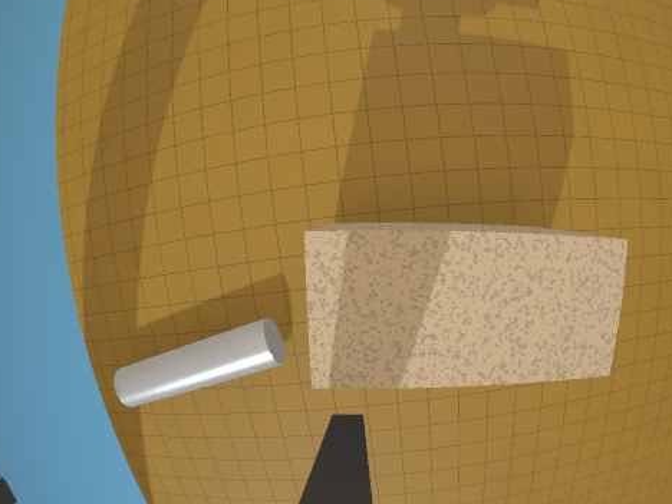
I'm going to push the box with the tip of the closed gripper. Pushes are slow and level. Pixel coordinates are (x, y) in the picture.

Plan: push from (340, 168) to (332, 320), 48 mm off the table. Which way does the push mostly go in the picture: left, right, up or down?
down

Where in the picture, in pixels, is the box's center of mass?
(452, 285)

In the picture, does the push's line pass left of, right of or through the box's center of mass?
Left of it

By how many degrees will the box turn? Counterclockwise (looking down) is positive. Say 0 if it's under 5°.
37
